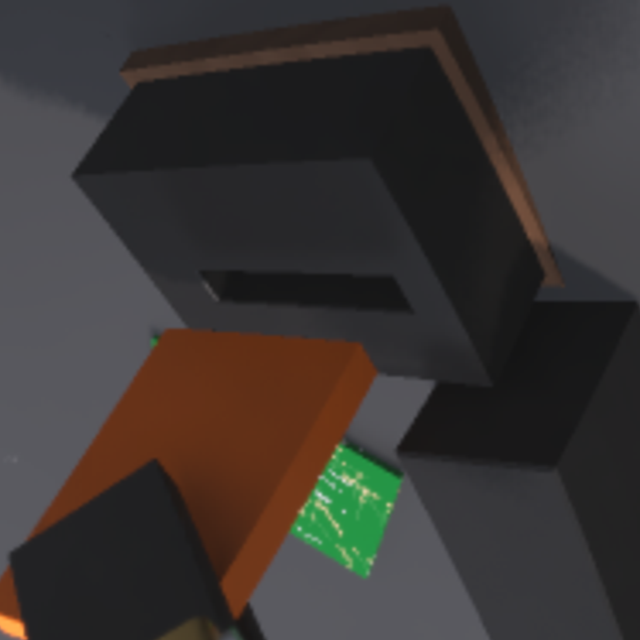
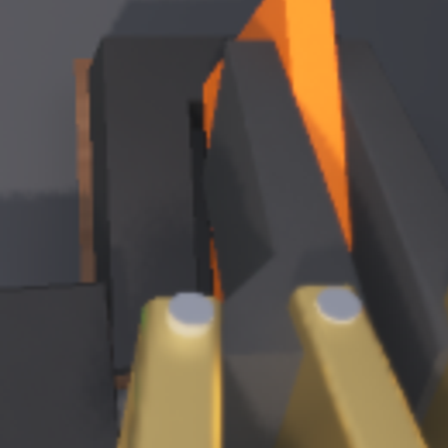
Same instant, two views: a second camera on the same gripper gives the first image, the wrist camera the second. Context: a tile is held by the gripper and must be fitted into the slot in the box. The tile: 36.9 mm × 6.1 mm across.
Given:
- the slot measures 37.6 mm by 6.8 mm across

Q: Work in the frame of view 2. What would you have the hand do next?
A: It's lined up and straight, so guide it straight in.
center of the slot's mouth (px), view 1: (298, 290)
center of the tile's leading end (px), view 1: (267, 347)
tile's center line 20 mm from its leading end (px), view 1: (200, 457)
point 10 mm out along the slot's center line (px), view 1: (268, 341)
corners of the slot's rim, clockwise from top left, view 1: (196, 271), (392, 278), (412, 312), (217, 301)
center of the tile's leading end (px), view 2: (227, 196)
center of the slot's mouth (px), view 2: (215, 208)
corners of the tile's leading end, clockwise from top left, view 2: (202, 86), (238, 85), (251, 309), (214, 311)
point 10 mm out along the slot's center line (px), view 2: (228, 197)
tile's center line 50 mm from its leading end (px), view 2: (313, 119)
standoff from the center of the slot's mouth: 11 mm
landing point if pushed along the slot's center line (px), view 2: (213, 208)
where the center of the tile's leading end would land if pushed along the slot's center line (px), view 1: (300, 291)
